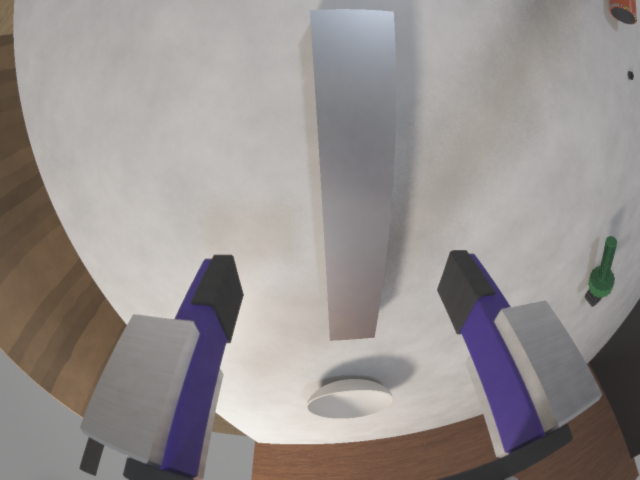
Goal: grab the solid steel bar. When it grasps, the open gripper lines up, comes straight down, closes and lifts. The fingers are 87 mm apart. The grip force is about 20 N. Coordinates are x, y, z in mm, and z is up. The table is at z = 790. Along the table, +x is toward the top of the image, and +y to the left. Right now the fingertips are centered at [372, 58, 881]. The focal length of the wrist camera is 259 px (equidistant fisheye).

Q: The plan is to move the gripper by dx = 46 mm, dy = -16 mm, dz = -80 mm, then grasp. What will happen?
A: It swings in the fingers, since they grip too far from its center of mass.

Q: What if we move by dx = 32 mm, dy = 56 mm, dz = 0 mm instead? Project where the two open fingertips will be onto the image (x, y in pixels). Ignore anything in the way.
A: [110, 213] and [311, 201]

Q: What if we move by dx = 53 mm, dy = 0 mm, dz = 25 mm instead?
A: [179, 173] and [519, 176]

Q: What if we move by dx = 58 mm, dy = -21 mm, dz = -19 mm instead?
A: [286, 119] and [492, 133]

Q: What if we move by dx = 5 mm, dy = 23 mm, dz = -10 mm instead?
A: [196, 252] and [390, 250]

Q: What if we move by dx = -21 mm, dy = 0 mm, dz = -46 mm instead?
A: [263, 252] and [405, 249]

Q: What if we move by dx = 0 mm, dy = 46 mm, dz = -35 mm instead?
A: [179, 233] and [333, 229]

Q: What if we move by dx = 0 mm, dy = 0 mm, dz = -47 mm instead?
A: [259, 220] and [411, 218]
